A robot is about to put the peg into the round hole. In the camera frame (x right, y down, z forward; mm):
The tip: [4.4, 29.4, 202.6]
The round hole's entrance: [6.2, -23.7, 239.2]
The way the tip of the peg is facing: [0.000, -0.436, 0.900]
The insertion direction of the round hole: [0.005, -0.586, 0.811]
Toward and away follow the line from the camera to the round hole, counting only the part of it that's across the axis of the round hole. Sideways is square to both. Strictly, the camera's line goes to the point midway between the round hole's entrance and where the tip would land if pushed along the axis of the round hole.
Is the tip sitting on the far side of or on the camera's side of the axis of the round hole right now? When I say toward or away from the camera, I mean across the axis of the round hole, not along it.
far side
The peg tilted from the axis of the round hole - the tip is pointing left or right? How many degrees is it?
left, 1°
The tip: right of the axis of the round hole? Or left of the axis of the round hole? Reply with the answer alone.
left
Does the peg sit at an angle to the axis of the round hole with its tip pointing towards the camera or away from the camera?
away
